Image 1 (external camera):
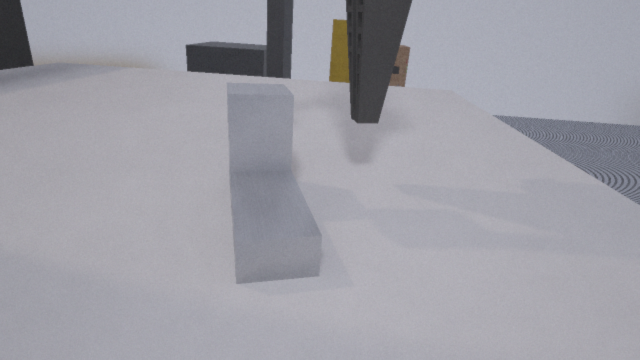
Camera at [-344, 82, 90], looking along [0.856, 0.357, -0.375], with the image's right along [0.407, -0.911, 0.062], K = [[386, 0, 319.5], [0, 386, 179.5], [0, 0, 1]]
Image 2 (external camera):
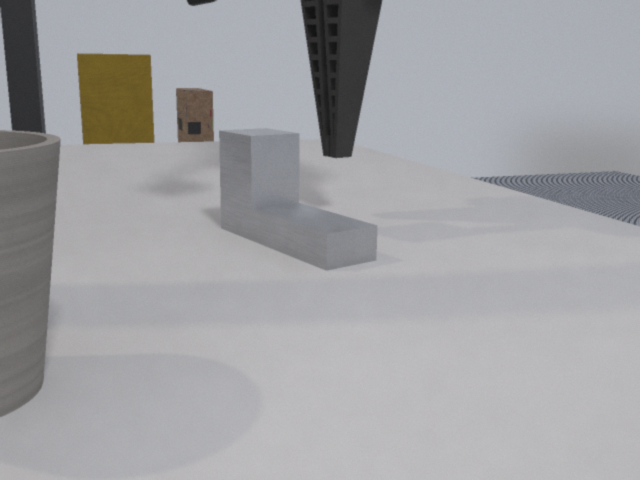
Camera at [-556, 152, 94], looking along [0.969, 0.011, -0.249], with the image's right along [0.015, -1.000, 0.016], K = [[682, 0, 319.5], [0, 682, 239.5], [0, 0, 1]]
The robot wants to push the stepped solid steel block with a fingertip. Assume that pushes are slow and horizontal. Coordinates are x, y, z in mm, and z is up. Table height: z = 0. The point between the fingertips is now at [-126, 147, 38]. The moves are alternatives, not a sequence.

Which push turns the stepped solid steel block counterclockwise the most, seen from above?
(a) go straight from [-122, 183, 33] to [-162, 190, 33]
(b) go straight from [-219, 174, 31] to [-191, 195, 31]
(a)

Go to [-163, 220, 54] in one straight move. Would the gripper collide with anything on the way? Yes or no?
Yes

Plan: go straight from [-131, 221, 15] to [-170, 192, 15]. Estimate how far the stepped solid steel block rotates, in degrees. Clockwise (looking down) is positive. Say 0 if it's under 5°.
0

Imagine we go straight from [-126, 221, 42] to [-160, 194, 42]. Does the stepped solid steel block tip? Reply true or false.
false

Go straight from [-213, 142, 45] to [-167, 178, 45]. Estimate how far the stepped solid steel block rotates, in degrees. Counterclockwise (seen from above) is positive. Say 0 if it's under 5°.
10

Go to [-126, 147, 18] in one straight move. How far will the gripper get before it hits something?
All the way

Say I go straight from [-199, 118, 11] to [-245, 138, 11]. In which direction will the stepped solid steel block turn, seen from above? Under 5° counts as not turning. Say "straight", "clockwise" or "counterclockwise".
clockwise

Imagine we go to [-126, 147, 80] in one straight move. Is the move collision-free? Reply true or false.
true

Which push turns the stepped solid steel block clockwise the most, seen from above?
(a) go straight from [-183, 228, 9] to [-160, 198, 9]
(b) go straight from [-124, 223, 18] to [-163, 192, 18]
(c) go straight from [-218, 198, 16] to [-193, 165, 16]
(a)

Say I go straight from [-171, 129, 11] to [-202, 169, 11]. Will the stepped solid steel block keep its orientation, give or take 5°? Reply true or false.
false
